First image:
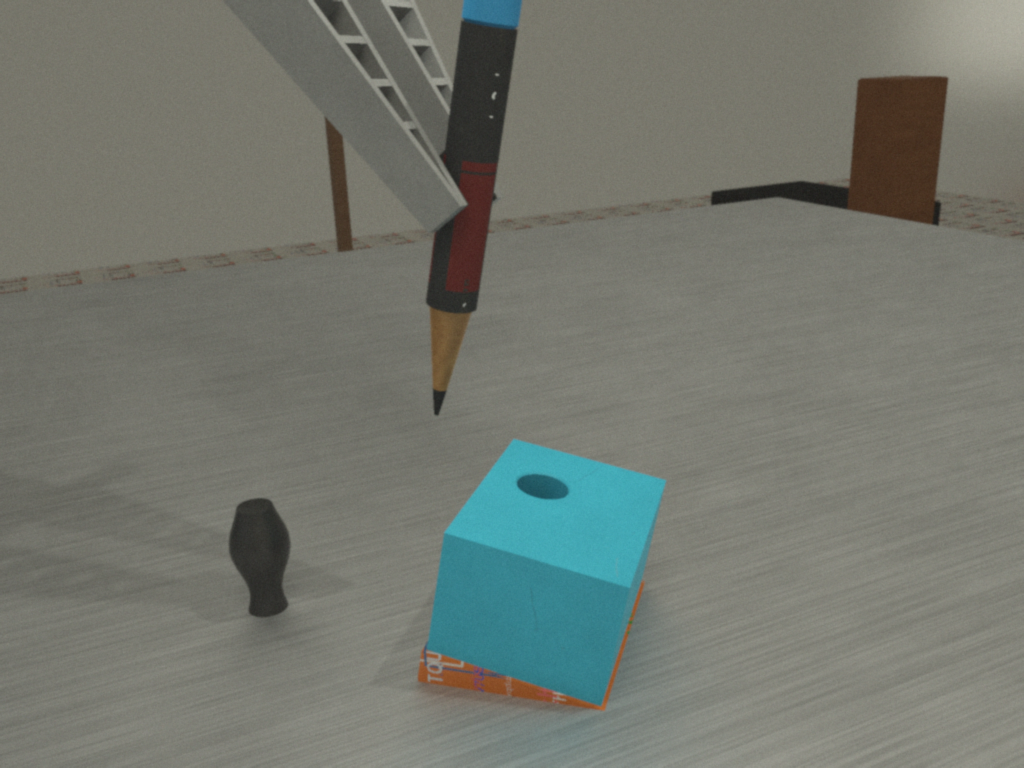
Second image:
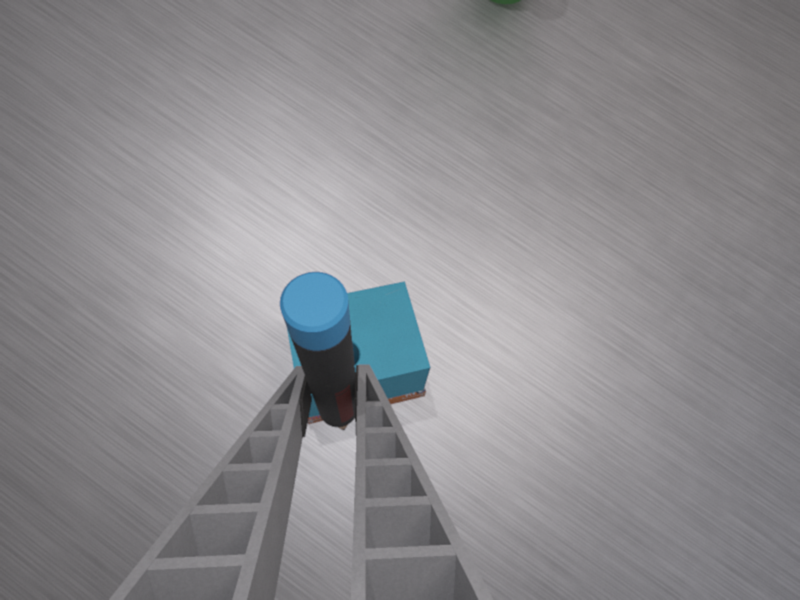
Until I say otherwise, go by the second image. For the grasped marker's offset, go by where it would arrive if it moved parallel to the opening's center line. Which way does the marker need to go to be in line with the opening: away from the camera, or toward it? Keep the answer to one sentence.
It needs to go away from the camera.
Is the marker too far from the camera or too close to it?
Too close to the camera, by 40.9 mm.
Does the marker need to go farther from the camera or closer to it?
Farther from the camera, by 40.9 mm.
